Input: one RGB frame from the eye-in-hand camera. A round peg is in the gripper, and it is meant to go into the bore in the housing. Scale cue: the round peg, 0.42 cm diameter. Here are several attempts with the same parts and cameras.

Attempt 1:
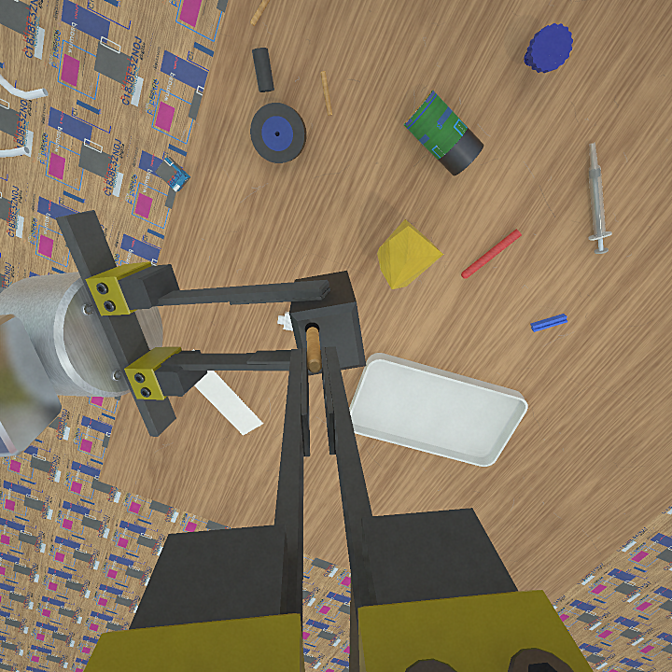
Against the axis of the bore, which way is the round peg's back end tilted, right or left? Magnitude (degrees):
1° right

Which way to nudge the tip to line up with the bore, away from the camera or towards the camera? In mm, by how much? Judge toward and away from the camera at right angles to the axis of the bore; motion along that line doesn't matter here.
1.1 mm towards
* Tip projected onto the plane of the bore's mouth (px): (312, 331)

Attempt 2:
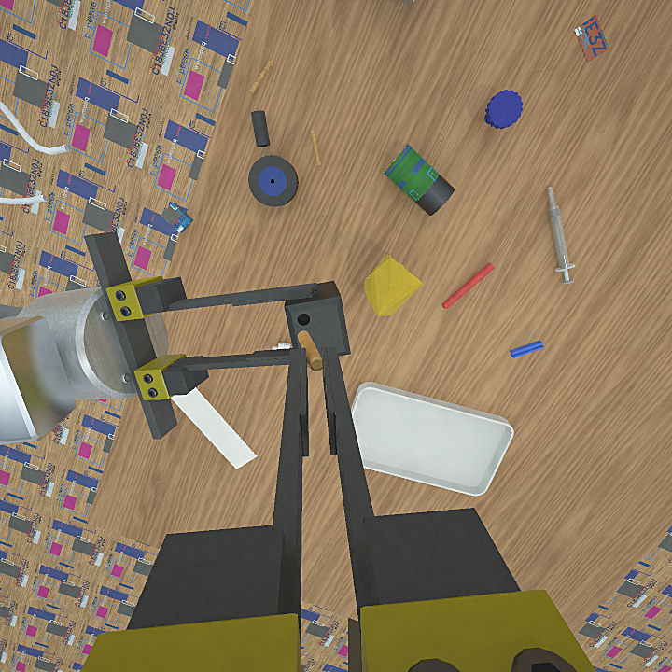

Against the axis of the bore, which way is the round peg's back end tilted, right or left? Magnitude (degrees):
7° right

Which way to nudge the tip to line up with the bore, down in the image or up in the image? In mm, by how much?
0.3 mm down
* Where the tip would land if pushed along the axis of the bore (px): (303, 318)

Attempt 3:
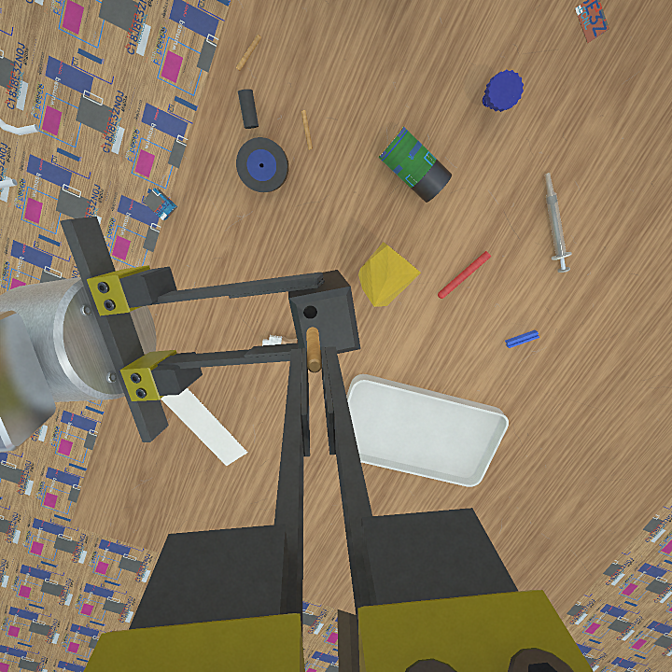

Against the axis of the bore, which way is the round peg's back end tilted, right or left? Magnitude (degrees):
2° left

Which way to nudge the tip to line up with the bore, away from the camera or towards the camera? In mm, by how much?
4.3 mm towards
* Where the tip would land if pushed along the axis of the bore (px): (310, 323)

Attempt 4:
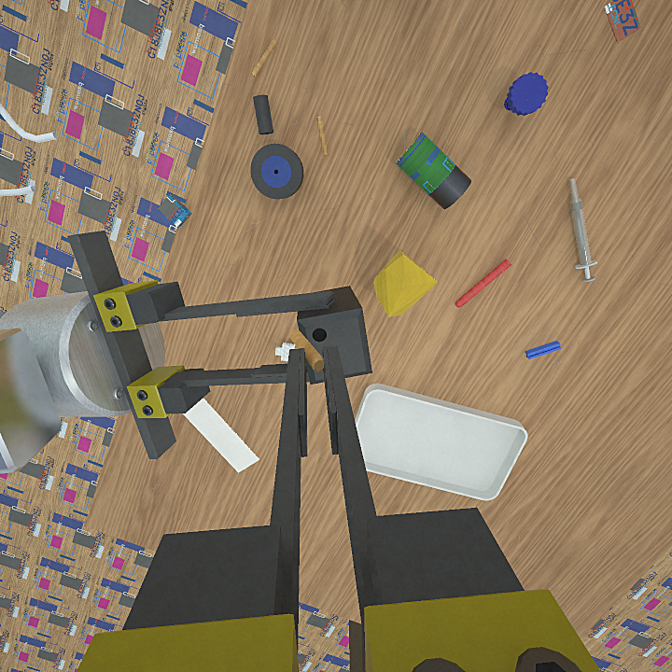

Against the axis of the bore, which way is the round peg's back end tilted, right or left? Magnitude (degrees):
13° right

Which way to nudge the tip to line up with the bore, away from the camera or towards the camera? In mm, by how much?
1.0 mm away
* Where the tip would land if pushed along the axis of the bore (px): (295, 332)

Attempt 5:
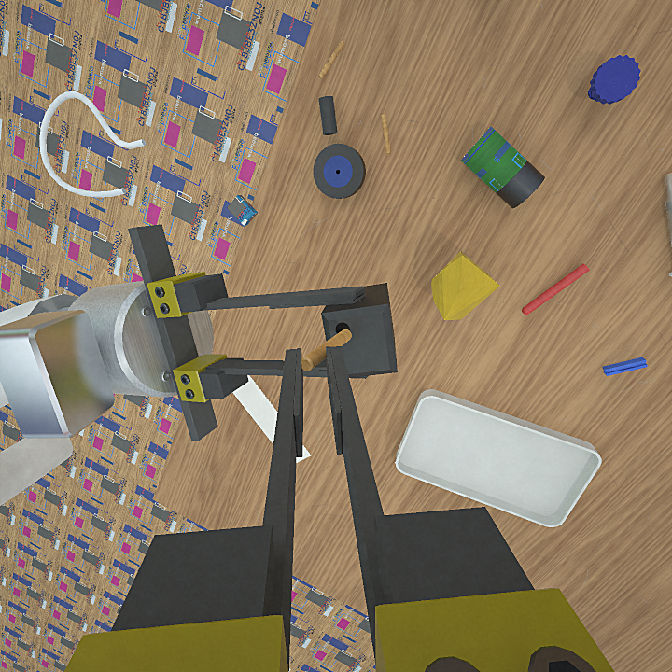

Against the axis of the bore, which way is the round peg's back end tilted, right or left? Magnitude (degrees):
15° left

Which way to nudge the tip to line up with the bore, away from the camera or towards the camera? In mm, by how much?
0.7 mm towards
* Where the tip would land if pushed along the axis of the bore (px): (347, 332)

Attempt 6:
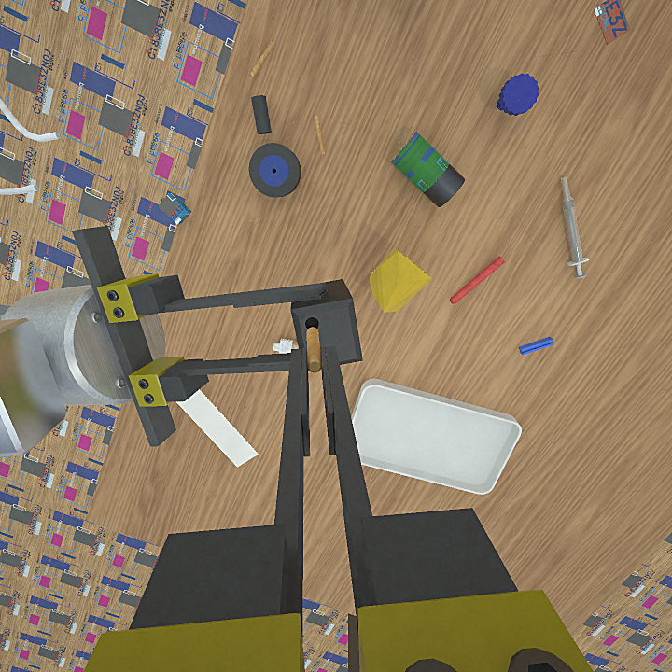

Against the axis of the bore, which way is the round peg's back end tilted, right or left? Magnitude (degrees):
0°

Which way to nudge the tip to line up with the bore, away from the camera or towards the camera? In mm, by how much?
0.0 mm
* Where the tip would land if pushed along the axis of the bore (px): (312, 323)

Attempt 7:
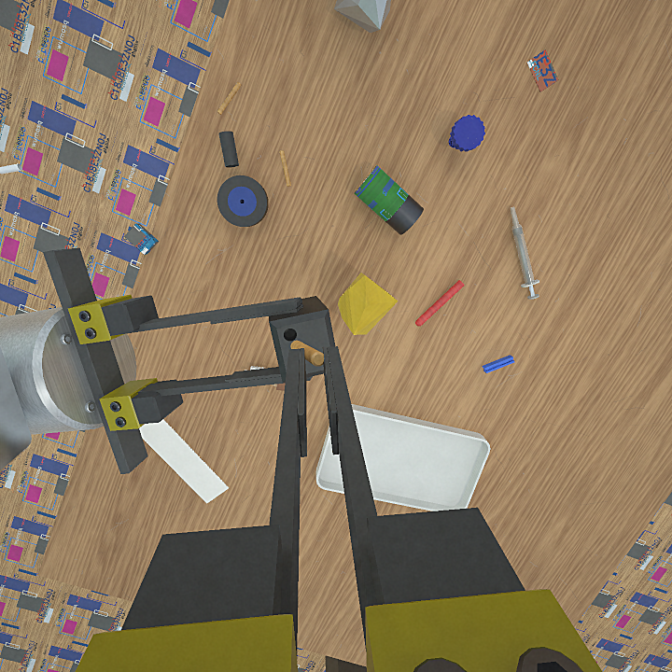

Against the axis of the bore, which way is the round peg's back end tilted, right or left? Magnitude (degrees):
7° right

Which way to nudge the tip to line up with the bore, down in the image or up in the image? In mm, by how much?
0.6 mm up
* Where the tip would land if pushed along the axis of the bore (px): (293, 336)

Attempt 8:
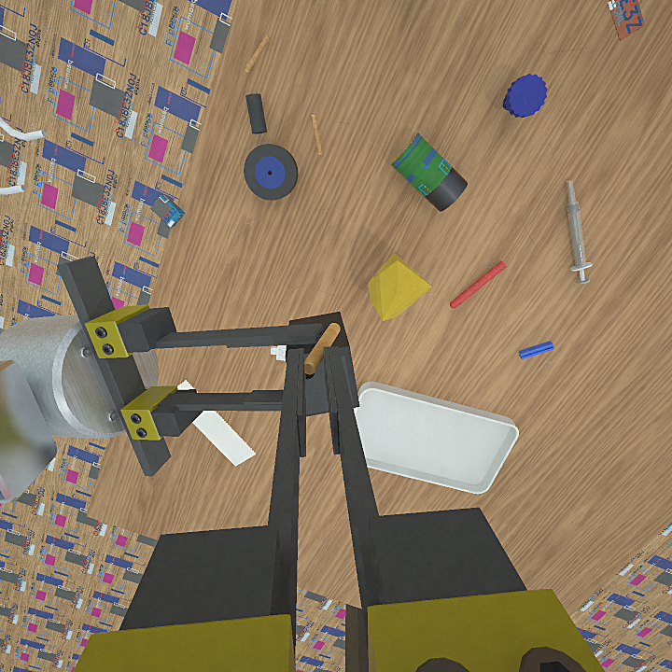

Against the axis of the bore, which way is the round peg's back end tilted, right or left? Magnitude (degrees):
18° left

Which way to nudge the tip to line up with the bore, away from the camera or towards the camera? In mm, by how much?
16.8 mm away
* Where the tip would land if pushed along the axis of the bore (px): (334, 327)
